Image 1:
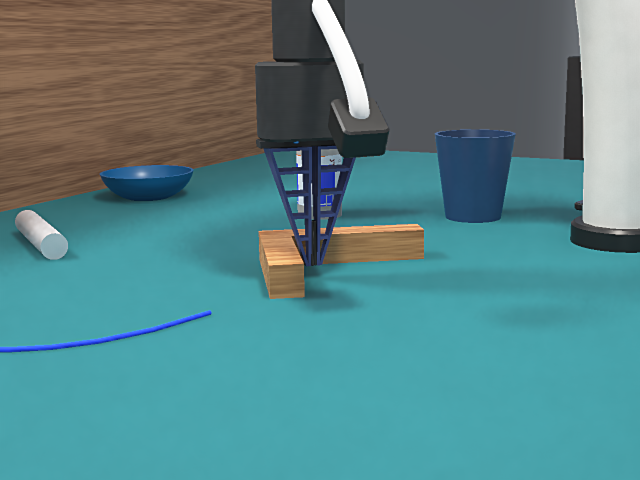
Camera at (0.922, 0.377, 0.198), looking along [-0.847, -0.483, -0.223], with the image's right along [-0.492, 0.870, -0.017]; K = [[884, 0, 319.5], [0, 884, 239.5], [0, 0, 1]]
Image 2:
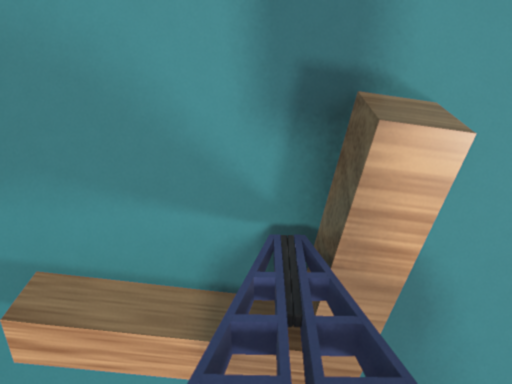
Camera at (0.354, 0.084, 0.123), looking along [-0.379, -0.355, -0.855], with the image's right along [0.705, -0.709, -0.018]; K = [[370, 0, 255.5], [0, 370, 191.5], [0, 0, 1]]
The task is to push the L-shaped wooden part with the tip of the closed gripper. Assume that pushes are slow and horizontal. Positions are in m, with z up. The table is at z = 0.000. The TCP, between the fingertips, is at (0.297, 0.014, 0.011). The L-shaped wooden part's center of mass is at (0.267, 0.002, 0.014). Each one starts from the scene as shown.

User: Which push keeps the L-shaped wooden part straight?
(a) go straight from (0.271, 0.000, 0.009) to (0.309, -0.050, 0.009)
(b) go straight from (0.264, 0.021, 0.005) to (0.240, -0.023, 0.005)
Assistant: (a)

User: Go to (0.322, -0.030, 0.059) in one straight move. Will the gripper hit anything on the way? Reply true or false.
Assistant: true

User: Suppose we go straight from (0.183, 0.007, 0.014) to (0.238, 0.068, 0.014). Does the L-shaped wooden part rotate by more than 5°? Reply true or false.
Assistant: true

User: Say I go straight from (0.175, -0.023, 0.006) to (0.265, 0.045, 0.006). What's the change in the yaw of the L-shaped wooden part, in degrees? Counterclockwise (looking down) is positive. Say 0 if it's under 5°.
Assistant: -31

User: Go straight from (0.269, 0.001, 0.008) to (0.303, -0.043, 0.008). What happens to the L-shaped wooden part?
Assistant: It slides along with almost no turn.
